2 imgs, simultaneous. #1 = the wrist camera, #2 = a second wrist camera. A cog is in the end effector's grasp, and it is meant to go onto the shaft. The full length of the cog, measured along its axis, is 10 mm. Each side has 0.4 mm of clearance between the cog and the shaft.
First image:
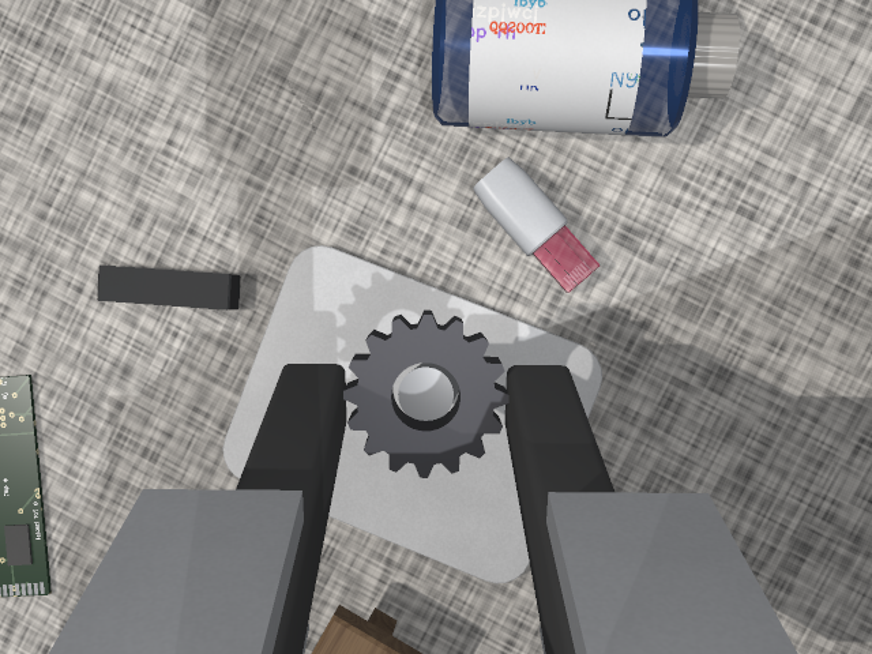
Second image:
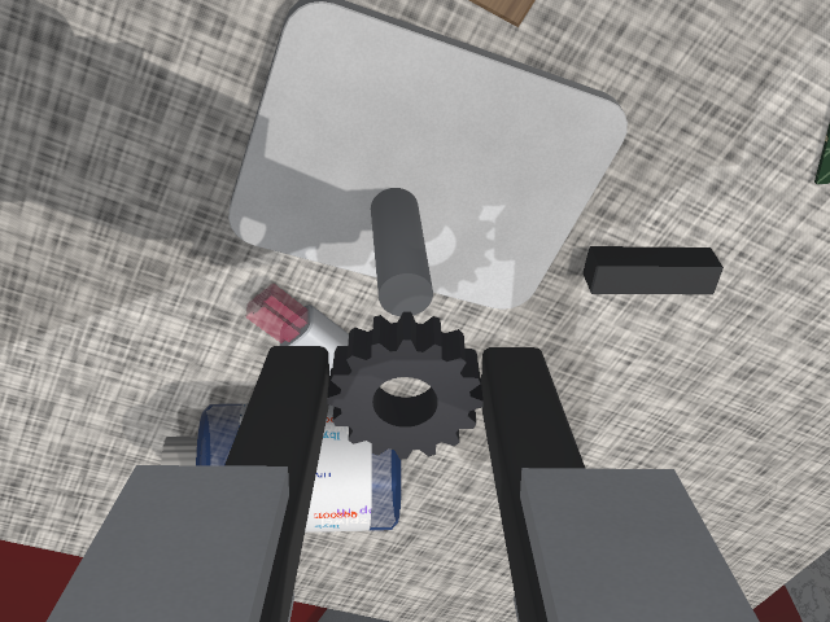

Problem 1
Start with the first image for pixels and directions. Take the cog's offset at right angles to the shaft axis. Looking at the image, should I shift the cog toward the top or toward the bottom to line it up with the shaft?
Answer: Shift it toward the bottom of the image.
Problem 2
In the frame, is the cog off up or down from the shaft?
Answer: up
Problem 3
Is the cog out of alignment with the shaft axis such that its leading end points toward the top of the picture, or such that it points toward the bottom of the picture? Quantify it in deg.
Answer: Up, 4°
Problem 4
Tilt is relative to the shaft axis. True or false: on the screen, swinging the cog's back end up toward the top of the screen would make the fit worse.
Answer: False
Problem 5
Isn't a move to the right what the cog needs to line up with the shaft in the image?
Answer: No
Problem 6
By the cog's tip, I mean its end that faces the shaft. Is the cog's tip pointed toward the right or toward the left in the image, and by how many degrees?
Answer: Toward the left, 5°
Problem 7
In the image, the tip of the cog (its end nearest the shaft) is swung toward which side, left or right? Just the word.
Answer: left
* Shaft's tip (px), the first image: (425, 395)
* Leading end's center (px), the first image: (425, 388)
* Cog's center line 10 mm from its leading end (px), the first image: (425, 396)
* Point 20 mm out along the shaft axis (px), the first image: (418, 404)
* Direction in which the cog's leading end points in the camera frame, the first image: [0.01, -0.12, 0.99]
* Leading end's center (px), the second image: (405, 373)
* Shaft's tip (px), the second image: (405, 295)
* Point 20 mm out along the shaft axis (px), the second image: (412, 348)
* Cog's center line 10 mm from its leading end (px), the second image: (405, 401)
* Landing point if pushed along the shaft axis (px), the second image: (397, 308)
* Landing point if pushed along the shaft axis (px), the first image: (434, 379)
